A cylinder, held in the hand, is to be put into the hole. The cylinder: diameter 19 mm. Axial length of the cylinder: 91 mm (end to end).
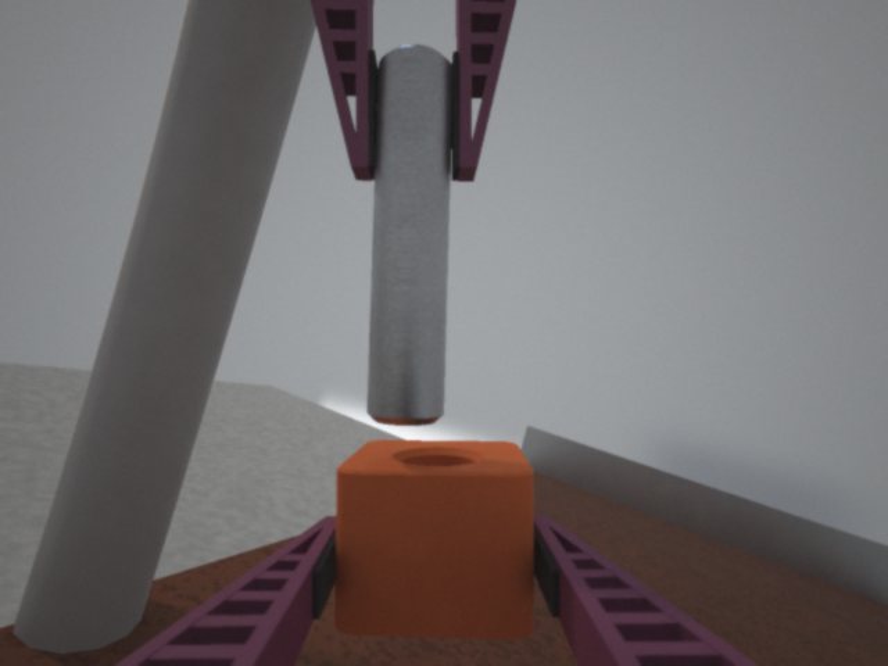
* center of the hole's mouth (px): (438, 455)
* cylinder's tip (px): (405, 421)
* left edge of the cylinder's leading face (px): (374, 420)
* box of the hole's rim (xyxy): [399, 448, 476, 464]
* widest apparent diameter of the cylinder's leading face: 61 px
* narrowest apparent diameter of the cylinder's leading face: 9 px
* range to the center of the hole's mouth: 12.4 cm
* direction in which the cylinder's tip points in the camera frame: [-0.03, 1.00, -0.04]
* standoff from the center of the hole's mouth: 9.2 mm
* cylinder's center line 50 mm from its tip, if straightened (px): (407, 221)
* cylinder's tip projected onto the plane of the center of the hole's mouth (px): (405, 458)
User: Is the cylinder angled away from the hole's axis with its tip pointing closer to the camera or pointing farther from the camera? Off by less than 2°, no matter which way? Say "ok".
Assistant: ok
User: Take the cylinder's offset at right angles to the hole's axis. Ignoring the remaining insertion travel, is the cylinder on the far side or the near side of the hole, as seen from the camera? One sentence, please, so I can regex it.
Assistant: It is on the near side.
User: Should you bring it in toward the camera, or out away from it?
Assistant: Out away from it
